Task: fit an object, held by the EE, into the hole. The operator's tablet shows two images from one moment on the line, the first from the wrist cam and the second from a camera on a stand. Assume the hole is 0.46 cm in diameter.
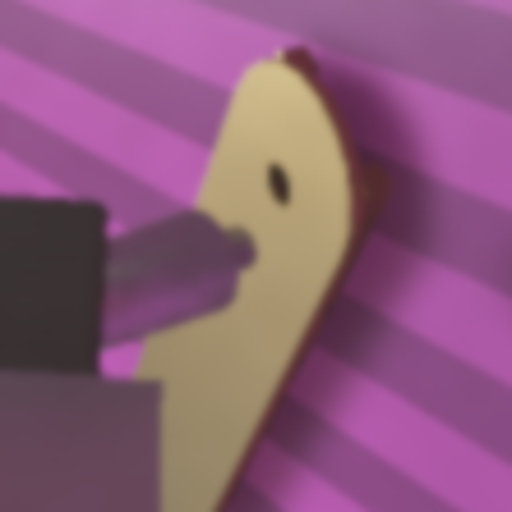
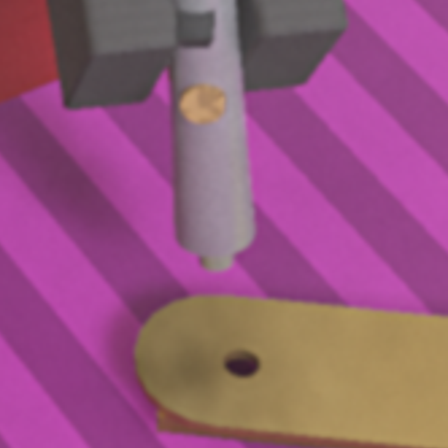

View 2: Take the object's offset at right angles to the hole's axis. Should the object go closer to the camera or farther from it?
Closer

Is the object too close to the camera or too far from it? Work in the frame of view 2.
Too far

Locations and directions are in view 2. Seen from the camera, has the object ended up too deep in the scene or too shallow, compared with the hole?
Too deep

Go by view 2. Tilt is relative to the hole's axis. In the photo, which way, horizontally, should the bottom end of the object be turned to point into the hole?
Left

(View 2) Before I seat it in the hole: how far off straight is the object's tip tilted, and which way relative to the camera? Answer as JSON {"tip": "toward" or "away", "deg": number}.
{"tip": "toward", "deg": 7}

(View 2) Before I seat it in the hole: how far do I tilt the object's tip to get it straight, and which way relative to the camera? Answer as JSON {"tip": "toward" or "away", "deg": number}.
{"tip": "away", "deg": 7}

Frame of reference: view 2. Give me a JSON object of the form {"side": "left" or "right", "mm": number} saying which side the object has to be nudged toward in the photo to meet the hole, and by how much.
{"side": "right", "mm": 5}

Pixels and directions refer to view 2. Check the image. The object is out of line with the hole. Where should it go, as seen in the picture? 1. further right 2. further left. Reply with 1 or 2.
1
